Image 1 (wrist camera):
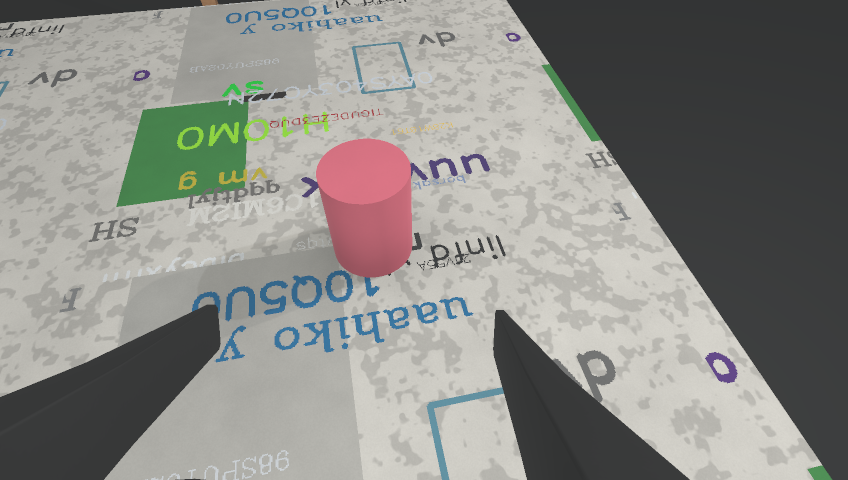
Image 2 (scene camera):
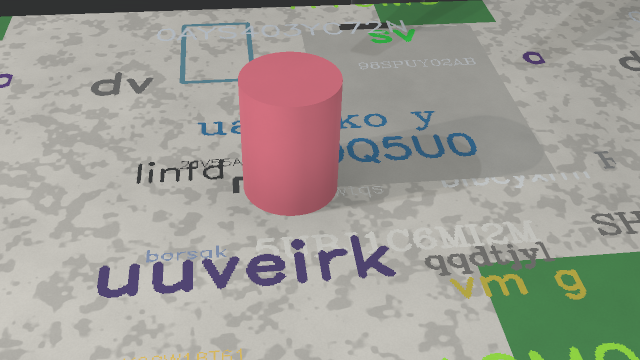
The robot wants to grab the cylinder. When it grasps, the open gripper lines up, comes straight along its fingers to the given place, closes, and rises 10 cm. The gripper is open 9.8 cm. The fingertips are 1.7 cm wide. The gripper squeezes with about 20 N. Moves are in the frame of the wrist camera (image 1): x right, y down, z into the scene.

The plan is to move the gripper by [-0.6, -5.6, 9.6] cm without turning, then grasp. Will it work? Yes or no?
Yes
